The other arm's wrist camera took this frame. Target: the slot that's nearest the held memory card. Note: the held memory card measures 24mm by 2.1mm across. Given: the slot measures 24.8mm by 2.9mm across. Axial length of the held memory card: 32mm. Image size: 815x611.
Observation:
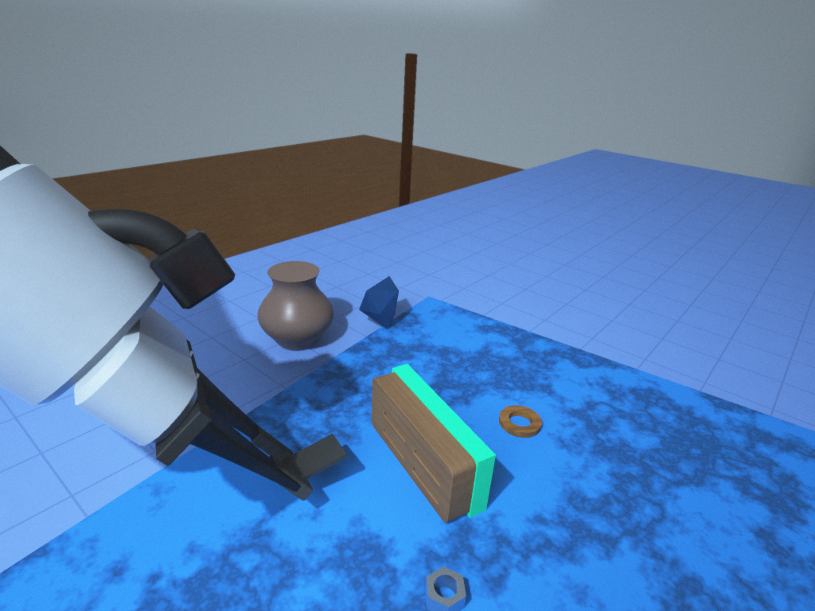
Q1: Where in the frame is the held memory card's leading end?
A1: (340, 444)
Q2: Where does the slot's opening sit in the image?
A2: (393, 425)
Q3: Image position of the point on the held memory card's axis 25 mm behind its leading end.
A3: (296, 468)
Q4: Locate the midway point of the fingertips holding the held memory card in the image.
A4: (297, 474)
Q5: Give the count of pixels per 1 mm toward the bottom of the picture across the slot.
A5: 1.8
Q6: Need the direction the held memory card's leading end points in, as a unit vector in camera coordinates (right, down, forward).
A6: [0.85, -0.40, 0.33]
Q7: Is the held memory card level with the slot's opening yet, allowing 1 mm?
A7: no
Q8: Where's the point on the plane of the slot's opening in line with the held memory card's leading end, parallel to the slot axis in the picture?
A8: (393, 426)
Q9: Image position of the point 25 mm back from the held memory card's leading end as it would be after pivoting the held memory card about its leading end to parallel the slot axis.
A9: (294, 460)
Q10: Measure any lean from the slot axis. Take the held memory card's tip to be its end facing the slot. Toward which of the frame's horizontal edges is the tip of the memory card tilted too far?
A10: Toward the top edge
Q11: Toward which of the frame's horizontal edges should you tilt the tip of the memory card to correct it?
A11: Toward the bottom edge
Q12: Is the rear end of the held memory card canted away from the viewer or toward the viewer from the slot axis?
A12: away
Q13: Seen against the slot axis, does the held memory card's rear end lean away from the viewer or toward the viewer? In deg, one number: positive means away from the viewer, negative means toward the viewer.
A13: +10
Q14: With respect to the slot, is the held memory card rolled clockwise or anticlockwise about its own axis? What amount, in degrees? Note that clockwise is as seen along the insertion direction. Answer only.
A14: anticlockwise, 15°
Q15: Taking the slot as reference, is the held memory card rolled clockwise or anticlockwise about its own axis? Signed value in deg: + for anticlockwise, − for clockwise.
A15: +15
